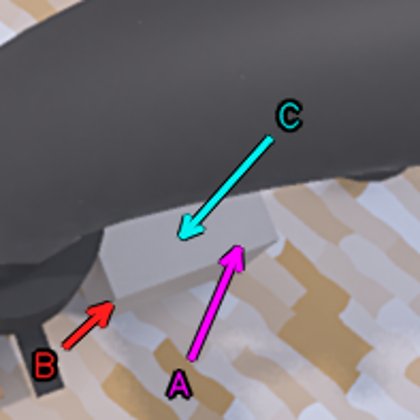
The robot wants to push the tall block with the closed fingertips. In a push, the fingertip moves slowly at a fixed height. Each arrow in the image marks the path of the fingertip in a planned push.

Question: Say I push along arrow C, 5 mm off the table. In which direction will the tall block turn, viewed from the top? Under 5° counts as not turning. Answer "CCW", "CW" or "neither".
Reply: neither
